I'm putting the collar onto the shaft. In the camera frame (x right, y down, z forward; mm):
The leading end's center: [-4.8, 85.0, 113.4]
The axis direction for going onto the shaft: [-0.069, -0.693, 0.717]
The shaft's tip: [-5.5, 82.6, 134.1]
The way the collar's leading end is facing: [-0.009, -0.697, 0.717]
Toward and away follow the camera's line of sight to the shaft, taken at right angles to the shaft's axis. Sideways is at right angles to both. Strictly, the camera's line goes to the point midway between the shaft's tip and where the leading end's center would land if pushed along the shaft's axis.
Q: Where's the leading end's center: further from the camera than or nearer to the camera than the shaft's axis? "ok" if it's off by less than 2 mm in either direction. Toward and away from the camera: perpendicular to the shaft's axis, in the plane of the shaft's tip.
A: nearer
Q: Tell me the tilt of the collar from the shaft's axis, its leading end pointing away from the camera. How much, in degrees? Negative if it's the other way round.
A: 0
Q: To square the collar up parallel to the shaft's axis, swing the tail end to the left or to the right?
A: right
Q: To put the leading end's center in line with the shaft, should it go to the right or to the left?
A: right
